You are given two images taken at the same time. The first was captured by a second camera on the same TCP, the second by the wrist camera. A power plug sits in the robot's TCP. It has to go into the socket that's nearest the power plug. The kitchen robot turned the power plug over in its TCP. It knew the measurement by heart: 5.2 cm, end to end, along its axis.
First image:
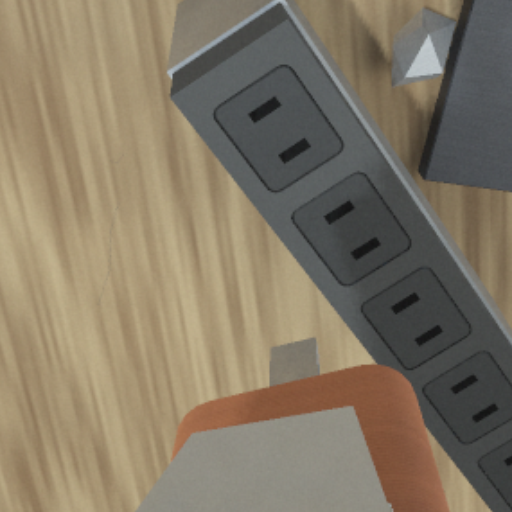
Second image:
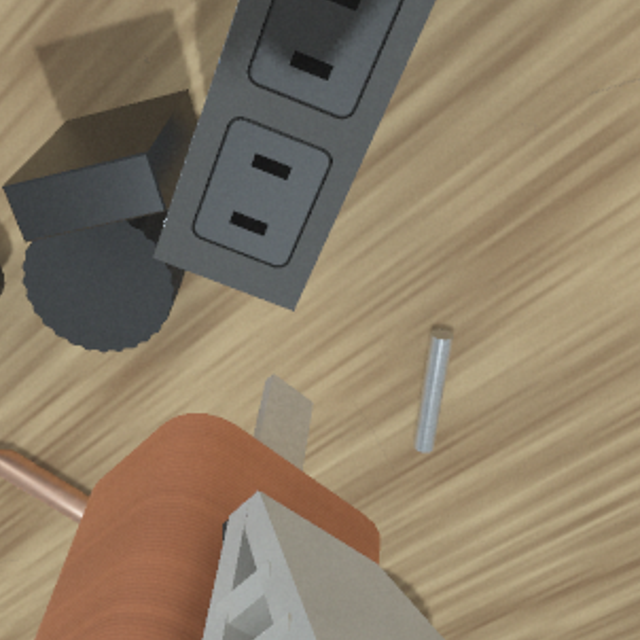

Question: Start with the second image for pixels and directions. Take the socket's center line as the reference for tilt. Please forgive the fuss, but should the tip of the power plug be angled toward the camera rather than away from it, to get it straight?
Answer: No

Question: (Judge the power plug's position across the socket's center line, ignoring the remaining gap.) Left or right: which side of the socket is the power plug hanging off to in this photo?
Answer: right

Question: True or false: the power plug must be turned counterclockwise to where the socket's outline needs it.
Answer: True

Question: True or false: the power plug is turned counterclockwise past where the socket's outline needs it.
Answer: False

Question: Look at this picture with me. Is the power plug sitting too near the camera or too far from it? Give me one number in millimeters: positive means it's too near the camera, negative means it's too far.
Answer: +2 mm
